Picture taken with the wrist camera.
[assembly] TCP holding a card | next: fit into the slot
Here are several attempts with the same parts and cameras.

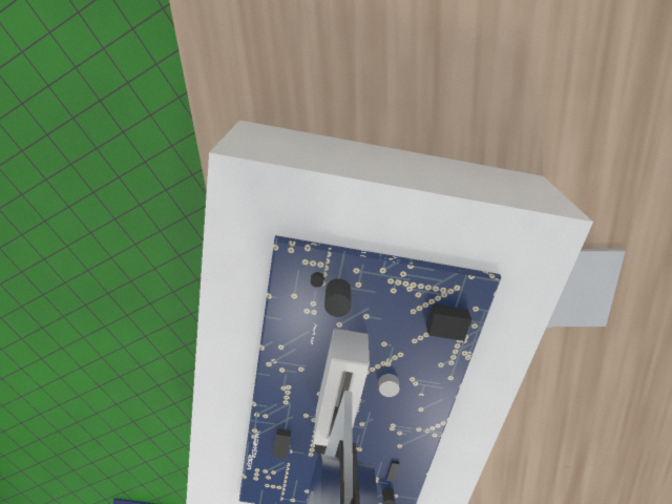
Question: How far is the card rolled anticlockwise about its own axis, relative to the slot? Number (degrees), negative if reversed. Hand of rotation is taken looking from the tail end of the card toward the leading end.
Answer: -3
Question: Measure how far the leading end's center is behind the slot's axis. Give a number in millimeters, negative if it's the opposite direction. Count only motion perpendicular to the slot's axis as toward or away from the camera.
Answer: 3
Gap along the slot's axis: 3 mm

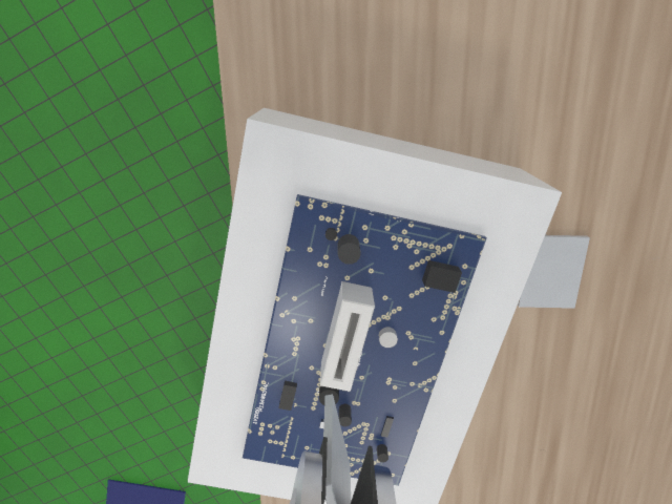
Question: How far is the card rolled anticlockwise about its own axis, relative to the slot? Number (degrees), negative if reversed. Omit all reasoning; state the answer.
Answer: 25
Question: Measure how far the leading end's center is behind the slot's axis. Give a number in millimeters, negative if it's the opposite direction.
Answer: 11
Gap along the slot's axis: 25 mm

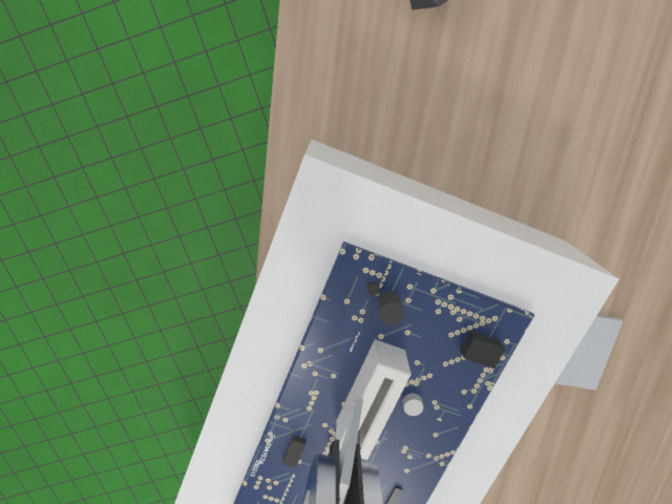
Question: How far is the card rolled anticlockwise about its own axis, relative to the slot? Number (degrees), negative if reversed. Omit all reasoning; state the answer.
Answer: 8
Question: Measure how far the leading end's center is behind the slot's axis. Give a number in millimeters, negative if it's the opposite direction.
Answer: 1
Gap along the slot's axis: 7 mm

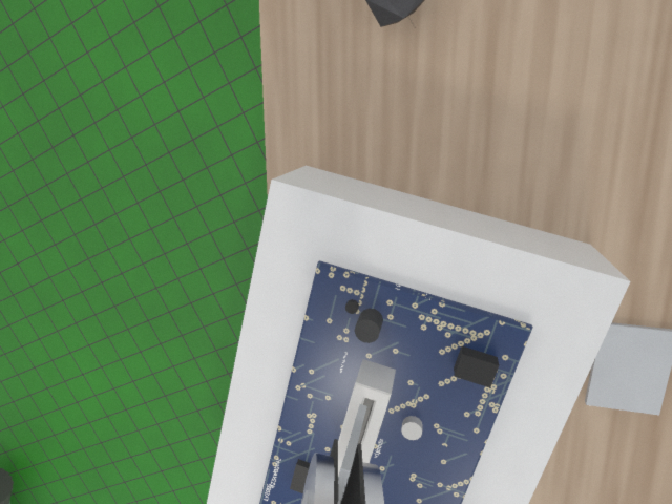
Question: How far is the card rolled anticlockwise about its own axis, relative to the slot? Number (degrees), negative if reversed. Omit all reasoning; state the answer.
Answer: 0
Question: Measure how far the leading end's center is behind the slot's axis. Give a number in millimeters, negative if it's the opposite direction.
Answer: 1
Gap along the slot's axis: 2 mm

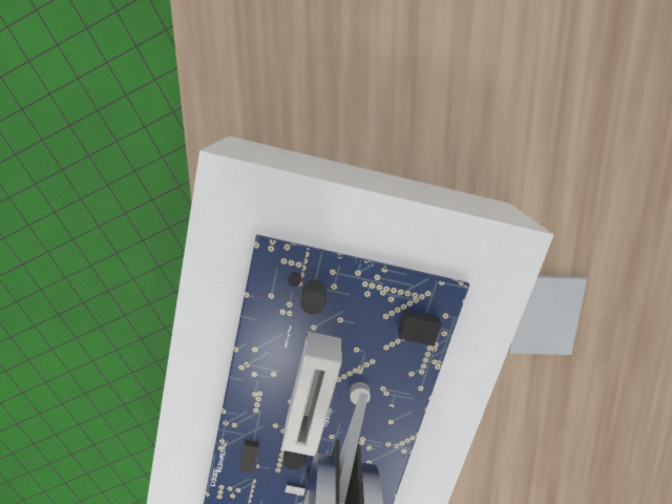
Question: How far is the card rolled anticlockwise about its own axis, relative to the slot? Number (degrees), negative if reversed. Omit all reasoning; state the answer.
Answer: 0
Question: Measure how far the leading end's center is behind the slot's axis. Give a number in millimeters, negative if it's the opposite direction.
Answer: 3
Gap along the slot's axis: 3 mm
